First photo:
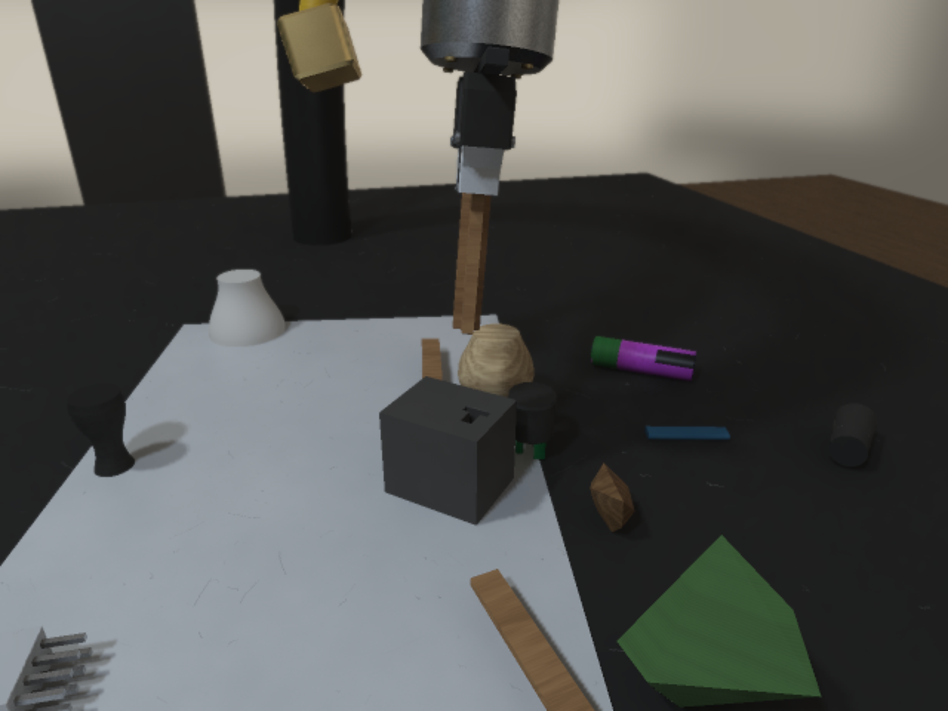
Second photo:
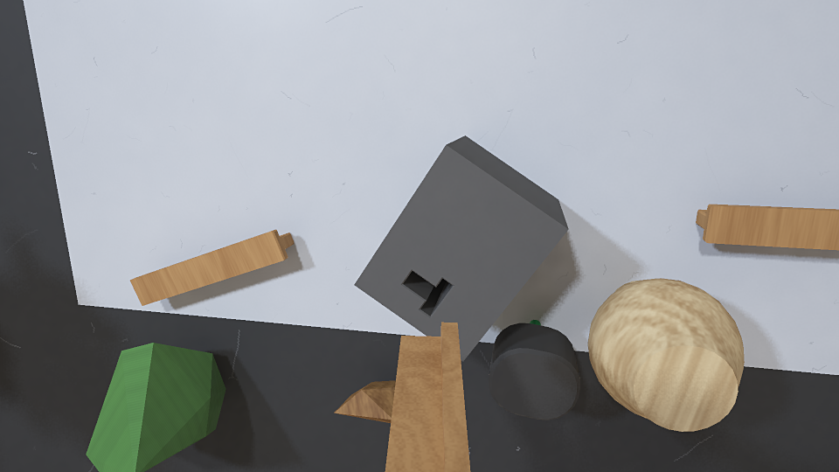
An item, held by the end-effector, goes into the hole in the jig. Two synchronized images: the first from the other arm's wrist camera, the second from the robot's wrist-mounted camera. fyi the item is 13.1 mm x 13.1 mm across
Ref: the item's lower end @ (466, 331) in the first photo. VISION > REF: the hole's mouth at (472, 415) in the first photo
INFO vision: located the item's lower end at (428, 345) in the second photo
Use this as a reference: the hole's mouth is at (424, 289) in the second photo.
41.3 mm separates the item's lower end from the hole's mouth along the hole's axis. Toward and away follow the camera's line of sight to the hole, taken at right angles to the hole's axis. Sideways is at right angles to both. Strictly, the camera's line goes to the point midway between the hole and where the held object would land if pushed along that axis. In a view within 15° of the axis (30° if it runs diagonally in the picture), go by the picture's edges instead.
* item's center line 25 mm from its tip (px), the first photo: (470, 279)
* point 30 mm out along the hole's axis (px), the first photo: (472, 361)
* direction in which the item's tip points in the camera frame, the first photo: [-0.08, 0.96, 0.27]
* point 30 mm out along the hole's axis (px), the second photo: (402, 329)
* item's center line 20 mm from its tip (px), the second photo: (427, 399)
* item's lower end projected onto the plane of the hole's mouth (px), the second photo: (453, 285)
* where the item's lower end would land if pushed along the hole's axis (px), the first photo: (466, 405)
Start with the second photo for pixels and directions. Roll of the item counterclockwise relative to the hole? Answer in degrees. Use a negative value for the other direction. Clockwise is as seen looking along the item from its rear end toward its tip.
32
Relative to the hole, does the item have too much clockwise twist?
No.
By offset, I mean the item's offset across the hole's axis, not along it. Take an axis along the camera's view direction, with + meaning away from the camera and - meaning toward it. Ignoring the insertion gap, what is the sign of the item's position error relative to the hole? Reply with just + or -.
-
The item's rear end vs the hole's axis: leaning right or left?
right
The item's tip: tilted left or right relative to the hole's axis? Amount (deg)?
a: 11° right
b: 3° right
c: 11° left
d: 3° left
c
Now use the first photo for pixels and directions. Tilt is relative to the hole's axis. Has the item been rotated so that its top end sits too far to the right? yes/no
yes
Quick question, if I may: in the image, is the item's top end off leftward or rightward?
It is off 4° rightward.
